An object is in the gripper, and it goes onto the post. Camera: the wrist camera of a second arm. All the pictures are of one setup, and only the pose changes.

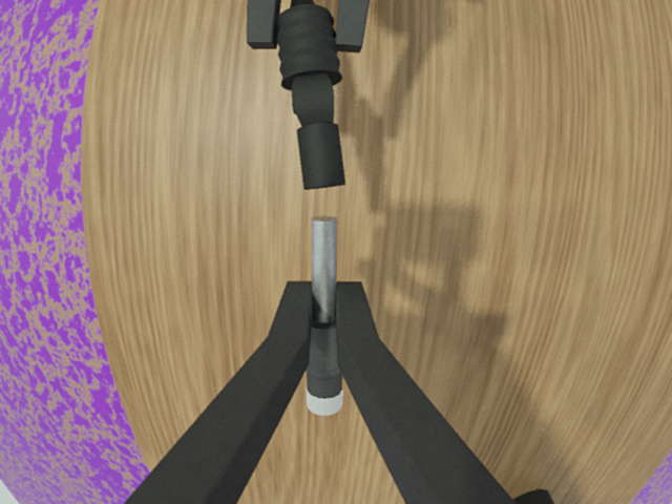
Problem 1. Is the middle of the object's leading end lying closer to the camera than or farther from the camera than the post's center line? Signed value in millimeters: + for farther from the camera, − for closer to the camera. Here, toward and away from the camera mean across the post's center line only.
6.7
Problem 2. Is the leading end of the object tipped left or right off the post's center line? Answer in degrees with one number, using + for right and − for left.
8
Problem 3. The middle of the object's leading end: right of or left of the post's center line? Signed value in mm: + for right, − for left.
0.0
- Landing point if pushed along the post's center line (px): (324, 213)

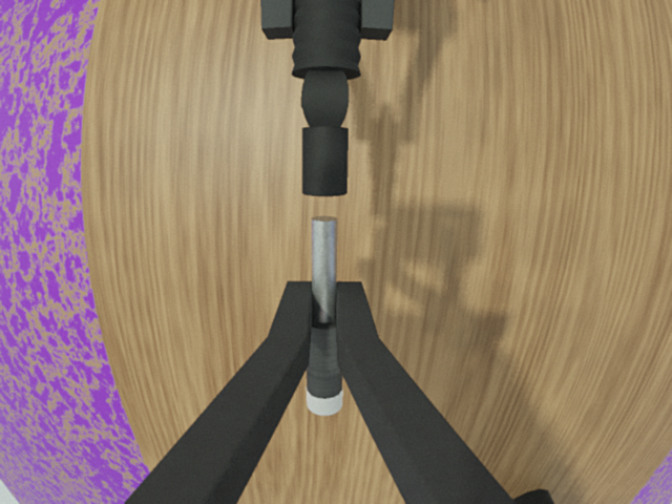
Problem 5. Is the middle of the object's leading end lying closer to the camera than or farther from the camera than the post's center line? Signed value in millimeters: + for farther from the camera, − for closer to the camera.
0.0
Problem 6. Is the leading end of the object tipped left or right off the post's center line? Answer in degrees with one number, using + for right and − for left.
0
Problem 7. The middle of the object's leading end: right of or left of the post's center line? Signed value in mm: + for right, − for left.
0.0
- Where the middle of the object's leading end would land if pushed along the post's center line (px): (324, 218)

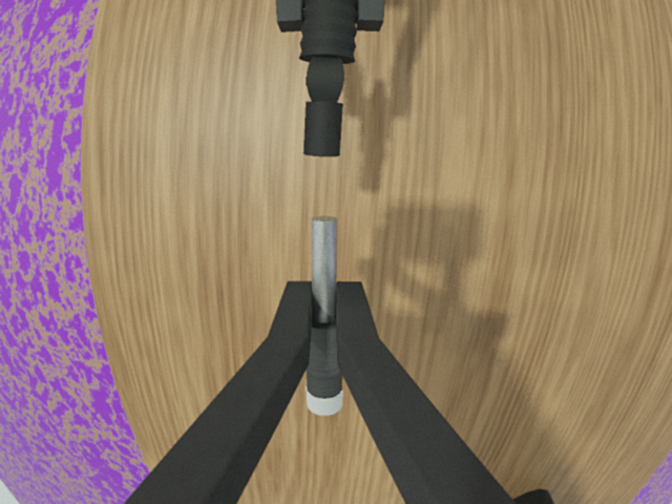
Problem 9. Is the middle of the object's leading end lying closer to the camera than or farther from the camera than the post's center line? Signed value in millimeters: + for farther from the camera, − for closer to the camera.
23.5
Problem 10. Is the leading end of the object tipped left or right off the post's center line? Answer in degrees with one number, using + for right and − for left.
-2
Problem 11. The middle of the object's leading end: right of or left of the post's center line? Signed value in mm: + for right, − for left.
-1.1
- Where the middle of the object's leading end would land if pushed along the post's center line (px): (321, 204)

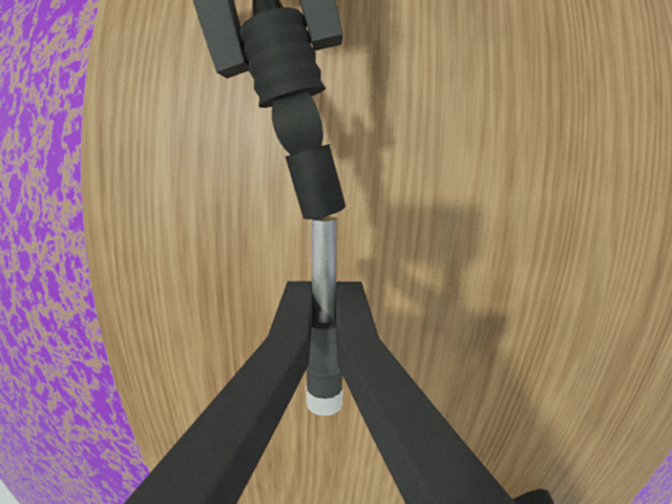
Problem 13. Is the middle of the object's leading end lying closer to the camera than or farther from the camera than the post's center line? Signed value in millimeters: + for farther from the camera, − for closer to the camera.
0.2
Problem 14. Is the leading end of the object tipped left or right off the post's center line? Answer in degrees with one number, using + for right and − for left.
16
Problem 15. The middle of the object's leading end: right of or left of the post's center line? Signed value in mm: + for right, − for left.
0.0
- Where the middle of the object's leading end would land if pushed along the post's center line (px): (324, 218)

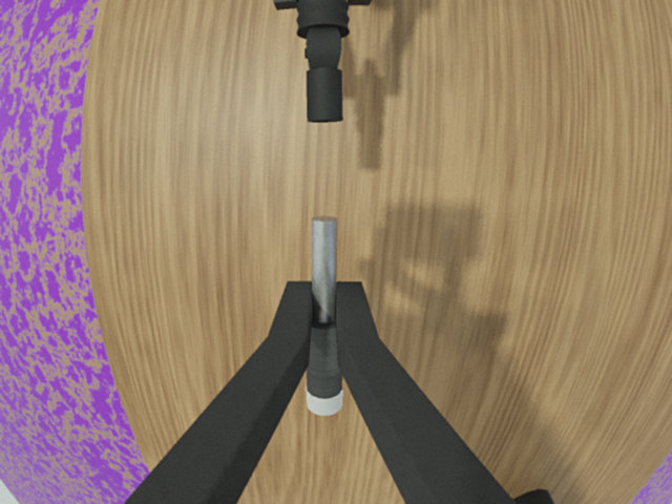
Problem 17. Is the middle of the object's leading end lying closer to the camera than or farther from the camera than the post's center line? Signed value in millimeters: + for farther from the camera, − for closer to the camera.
26.7
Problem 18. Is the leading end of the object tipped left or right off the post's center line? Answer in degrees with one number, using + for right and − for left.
2
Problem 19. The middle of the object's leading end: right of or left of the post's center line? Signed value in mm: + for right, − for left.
-0.1
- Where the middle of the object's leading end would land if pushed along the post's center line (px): (324, 203)

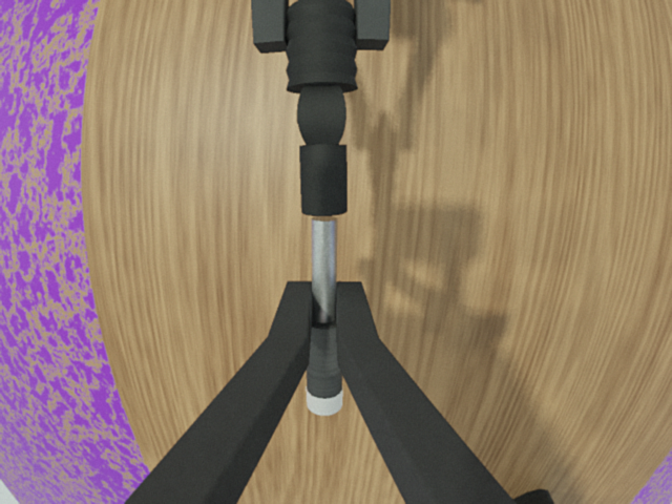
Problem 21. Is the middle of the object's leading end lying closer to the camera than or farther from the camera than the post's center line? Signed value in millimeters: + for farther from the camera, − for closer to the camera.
-2.9
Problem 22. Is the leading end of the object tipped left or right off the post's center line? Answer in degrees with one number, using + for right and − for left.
2
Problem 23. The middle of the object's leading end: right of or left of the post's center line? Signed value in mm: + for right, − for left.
0.0
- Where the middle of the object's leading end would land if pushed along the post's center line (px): (324, 220)

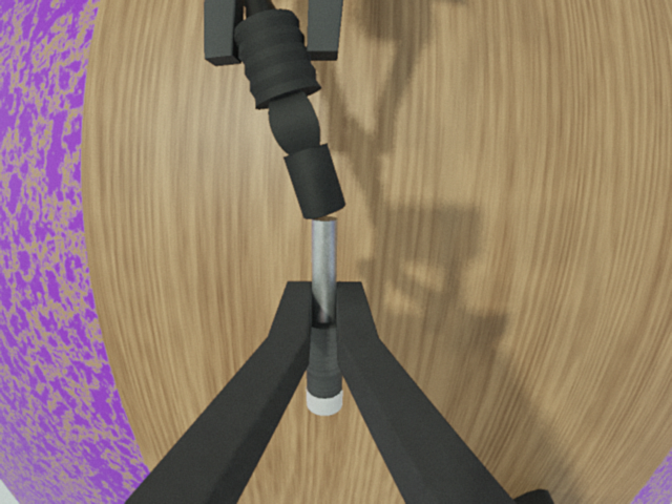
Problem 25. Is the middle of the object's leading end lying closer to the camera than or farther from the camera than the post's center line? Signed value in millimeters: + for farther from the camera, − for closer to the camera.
0.1
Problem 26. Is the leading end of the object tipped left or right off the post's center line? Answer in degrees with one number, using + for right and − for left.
18
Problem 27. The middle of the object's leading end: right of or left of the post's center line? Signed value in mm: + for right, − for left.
0.1
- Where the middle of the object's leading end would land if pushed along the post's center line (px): (324, 218)

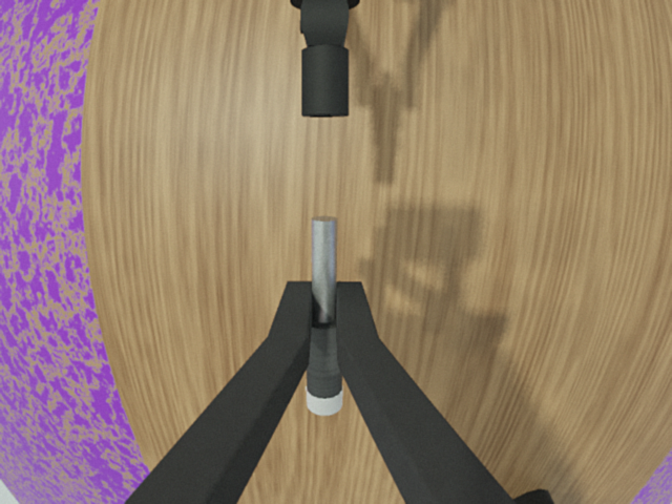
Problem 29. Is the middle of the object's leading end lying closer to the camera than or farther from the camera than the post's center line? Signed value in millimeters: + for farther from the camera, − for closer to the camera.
-1.9
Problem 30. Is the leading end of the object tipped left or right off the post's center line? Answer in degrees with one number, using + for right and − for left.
1
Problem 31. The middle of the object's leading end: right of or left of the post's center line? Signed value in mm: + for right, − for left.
0.0
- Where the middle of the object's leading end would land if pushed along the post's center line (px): (324, 220)
